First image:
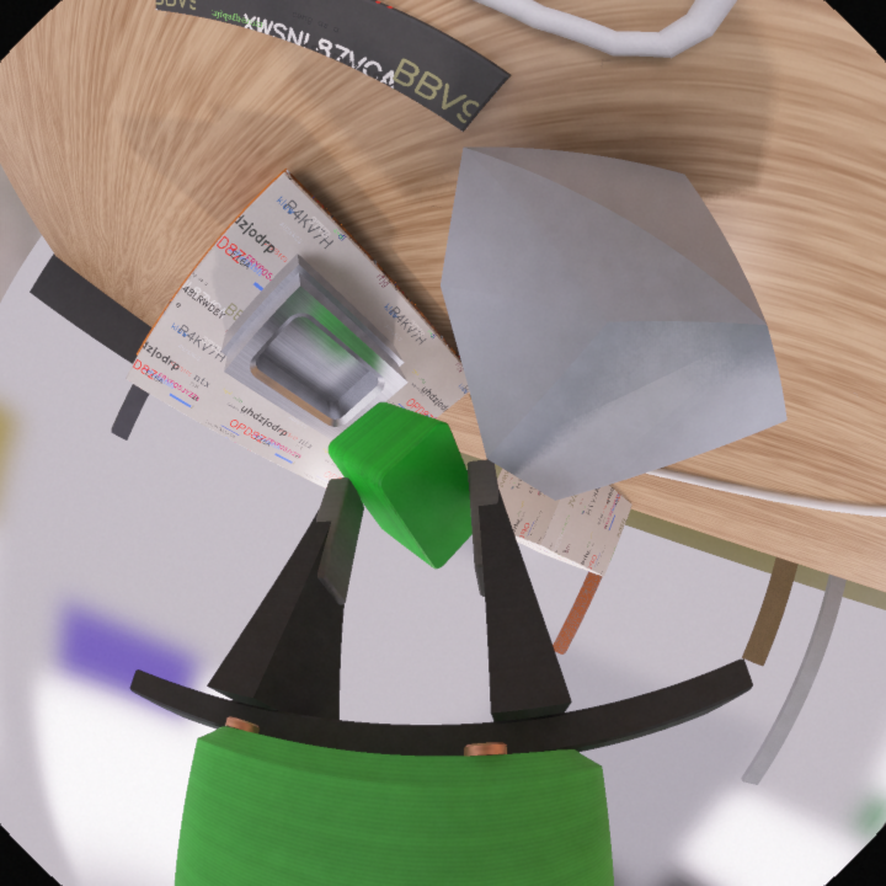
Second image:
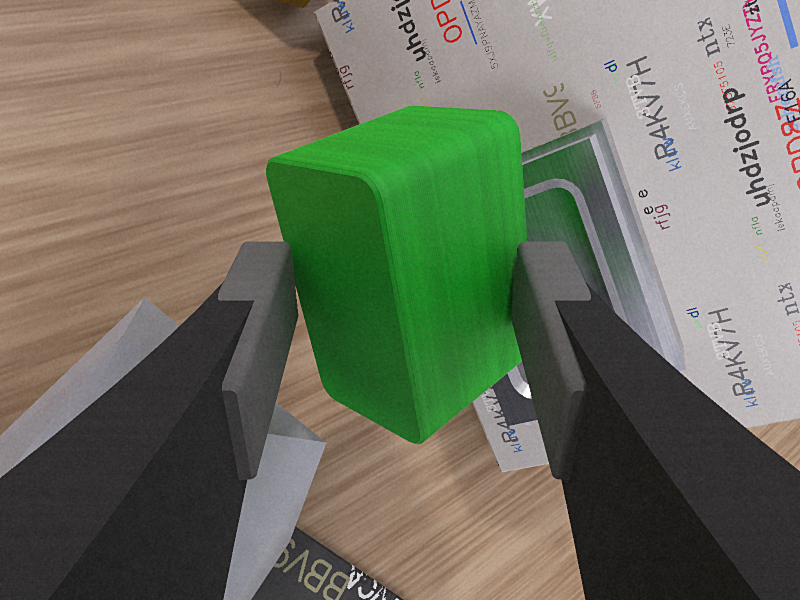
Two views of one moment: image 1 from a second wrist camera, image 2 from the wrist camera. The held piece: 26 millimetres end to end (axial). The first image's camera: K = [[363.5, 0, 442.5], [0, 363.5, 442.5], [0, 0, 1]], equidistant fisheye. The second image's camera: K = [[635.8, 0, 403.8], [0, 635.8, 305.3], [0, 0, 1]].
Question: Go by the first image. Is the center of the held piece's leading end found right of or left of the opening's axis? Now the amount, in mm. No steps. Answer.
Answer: 10.9 mm right
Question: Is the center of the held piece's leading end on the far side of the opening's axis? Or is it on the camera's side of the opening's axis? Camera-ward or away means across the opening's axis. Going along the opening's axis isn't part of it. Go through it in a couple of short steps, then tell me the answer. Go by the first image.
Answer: The first image: leading end at (383, 470), opening at (320, 376)
The second image: leading end at (469, 234), opening at (544, 295)
Let g be the gap along the axis, d the offset away from the first image's camera, and s the offset to the right in the first image
s ≈ 10.9 mm
In the first image it looks 32.2 mm out along the axis: 0.54 g + 0.84 d - 0.07 s = 32.2
In the second image it looks -3.5 mm out along the axis: 0.32 g - 0.92 d + 0.22 s = -3.5
Solving: g = 33.1 mm, d = 17.9 mm
Answer: Far side
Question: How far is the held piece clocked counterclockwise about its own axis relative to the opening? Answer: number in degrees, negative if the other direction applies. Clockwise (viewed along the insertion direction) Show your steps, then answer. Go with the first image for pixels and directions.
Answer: Across its leading end, its midline runs from (357, 494) to (408, 448)
Matched to the opening, that would run from (365, 501) to (402, 440)
So it's rolled about 22° clockwise
Answer: -22
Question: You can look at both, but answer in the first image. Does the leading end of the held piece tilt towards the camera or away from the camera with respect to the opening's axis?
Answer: Away
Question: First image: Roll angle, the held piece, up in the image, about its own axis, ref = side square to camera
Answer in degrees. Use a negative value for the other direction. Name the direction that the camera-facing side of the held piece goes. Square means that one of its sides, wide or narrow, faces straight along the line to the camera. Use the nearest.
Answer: 22
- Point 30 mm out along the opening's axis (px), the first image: (333, 433)
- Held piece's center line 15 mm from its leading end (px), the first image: (413, 488)
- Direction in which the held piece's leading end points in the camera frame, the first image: [-0.67, -0.27, 0.69]
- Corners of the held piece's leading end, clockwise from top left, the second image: (402, 107), (518, 113), (534, 356), (434, 320)
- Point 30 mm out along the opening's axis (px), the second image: (518, 347)
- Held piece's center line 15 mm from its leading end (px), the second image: (403, 273)
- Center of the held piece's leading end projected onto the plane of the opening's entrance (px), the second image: (510, 201)
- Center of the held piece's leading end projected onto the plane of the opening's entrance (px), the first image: (360, 406)
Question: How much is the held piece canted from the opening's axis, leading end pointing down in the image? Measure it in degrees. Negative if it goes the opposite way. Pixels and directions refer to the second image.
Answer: -14
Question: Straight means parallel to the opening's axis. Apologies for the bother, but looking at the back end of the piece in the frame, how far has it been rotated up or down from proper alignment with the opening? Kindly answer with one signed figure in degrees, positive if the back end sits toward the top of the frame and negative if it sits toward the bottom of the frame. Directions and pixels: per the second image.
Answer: -14°
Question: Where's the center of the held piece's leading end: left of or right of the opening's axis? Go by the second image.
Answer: Left
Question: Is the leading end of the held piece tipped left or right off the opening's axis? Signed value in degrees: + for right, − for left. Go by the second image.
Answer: 25
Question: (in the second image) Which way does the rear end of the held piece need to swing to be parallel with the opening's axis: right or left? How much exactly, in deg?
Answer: 25 degrees right
